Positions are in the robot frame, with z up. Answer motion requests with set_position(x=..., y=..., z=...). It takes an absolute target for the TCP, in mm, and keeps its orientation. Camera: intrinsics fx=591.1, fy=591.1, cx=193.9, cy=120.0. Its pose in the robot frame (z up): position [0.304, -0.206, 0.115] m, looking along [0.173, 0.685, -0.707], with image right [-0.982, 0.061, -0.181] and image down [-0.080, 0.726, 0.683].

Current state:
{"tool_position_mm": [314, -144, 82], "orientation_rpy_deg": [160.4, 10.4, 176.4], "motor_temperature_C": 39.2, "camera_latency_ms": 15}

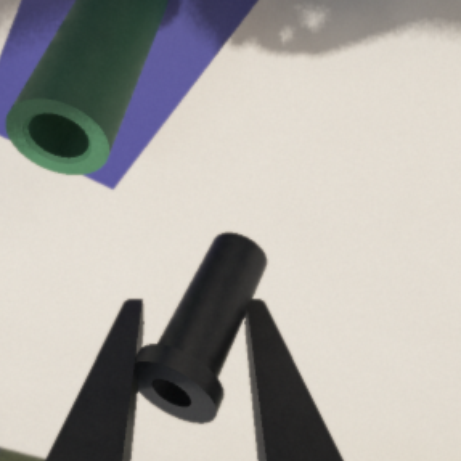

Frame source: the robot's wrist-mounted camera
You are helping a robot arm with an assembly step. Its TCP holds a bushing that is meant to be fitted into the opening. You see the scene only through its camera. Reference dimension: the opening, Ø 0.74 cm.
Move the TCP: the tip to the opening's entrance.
set_position(x=336, y=-157, z=78)
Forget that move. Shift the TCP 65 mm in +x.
set_position(x=379, y=-144, z=82)
